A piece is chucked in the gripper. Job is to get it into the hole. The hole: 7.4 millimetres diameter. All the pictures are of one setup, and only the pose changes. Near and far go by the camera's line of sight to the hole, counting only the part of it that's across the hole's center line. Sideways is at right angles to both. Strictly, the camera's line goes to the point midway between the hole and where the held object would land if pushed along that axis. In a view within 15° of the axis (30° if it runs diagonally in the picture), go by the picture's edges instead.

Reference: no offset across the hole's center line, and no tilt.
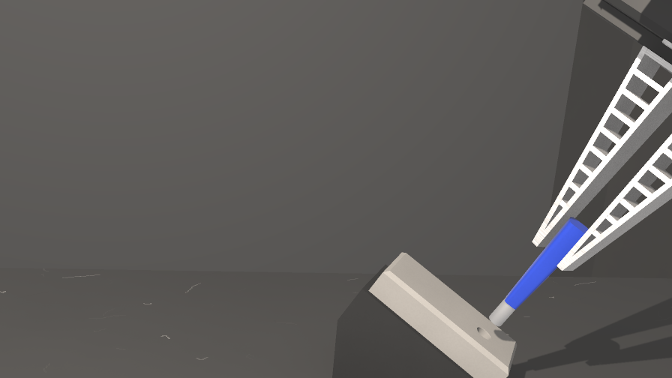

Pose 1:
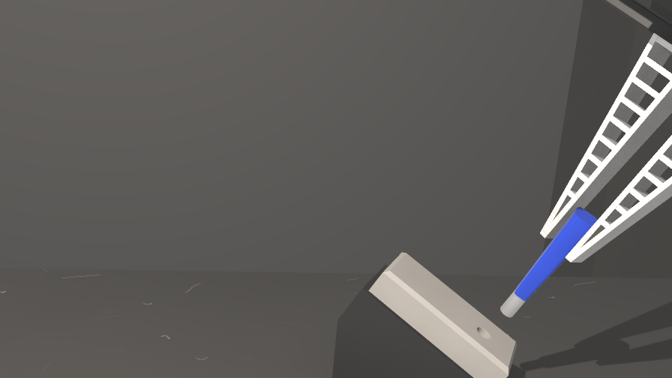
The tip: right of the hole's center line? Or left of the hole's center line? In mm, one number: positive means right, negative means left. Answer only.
1

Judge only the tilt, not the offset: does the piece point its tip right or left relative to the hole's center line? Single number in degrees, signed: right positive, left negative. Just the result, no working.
1
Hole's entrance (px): [483, 333]
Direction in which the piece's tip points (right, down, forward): [-0.46, 0.76, 0.46]

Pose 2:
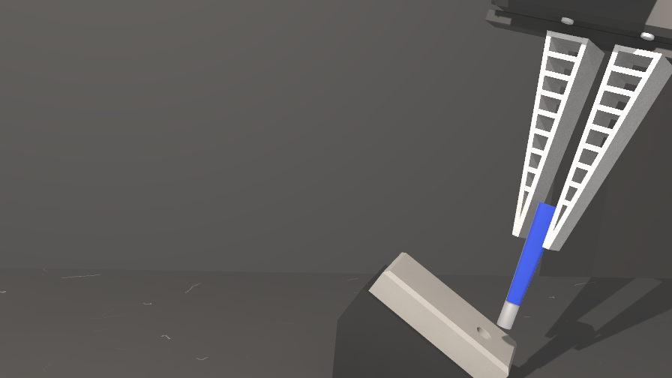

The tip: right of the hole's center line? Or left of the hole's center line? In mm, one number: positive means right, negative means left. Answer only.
4

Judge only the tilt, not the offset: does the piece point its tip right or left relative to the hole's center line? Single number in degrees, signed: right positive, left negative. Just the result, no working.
20
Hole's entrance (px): [483, 333]
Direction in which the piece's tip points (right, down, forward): [-0.33, 0.94, 0.10]

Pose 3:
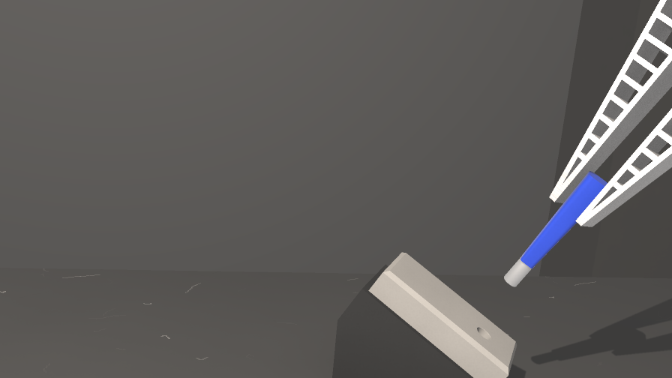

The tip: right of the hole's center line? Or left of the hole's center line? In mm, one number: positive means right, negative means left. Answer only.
-6

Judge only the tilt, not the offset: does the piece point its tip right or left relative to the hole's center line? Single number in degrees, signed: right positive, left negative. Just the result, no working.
0
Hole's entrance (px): [483, 333]
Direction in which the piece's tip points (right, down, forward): [-0.54, 0.76, 0.36]

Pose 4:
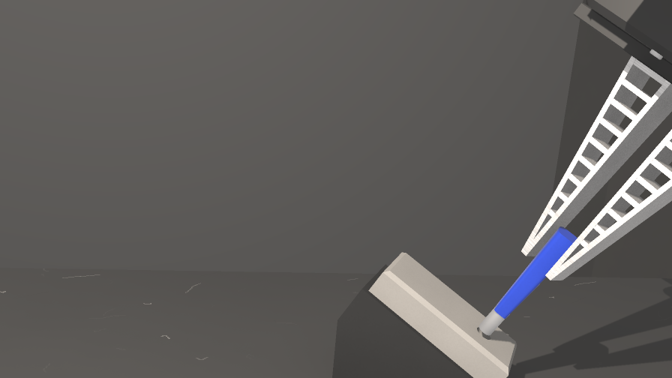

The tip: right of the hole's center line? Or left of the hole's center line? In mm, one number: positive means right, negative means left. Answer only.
-1

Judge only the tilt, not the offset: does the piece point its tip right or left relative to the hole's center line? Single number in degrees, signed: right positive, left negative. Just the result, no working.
0
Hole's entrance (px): [483, 333]
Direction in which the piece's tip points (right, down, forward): [-0.54, 0.76, 0.36]

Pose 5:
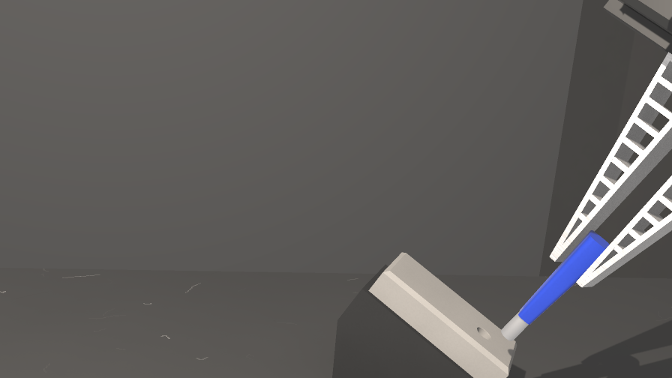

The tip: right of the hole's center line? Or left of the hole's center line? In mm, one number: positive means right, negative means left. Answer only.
8

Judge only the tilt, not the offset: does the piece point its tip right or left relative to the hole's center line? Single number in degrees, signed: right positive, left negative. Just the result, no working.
-2
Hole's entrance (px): [483, 333]
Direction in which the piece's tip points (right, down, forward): [-0.56, 0.74, 0.38]

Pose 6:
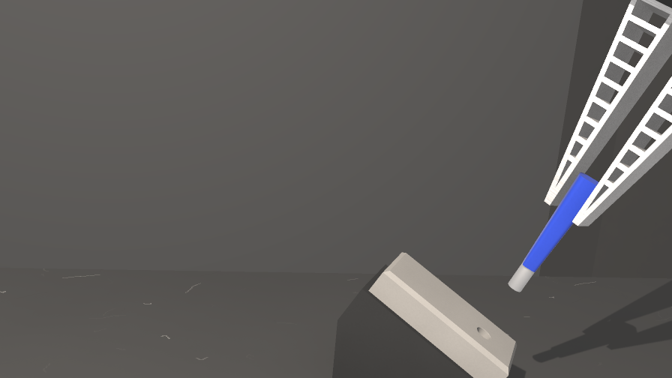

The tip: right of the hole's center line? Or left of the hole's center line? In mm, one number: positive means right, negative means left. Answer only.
-3

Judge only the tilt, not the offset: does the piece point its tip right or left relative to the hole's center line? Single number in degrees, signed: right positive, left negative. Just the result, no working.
6
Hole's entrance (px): [483, 333]
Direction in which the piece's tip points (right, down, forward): [-0.47, 0.82, 0.32]

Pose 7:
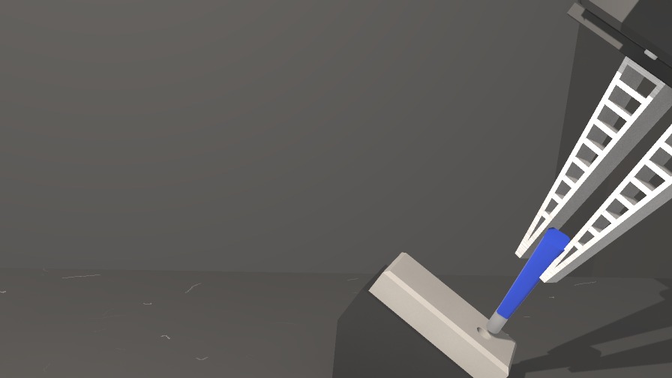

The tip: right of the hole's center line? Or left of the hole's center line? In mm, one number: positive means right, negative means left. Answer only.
1

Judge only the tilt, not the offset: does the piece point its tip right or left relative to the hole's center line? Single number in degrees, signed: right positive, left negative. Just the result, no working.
5
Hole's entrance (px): [483, 333]
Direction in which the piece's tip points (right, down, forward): [-0.33, 0.75, 0.57]
